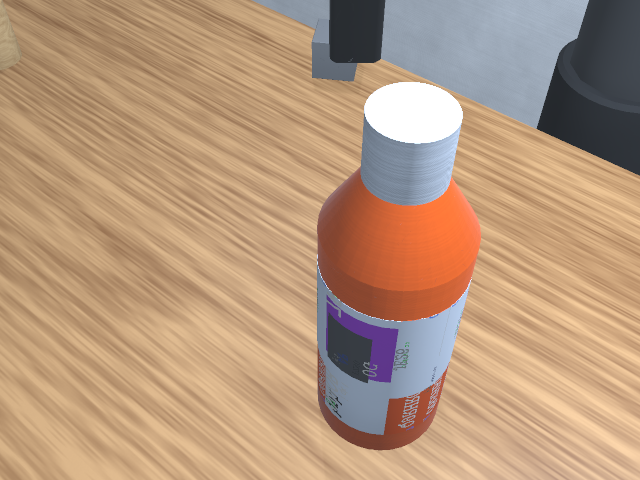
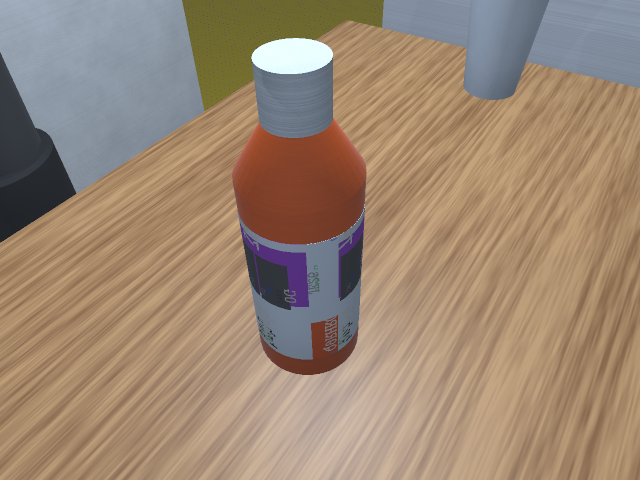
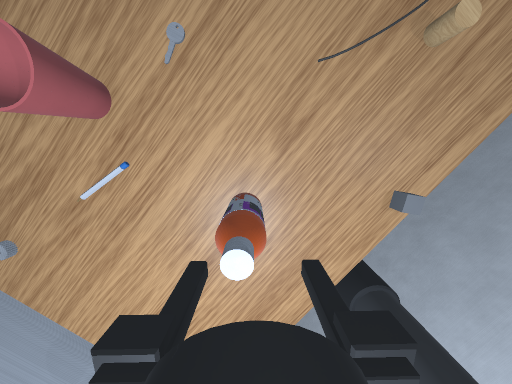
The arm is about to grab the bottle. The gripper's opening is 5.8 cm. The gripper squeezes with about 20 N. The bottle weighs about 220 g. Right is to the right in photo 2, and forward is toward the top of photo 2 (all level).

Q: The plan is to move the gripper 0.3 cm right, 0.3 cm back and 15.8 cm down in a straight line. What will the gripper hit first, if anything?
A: The bottle
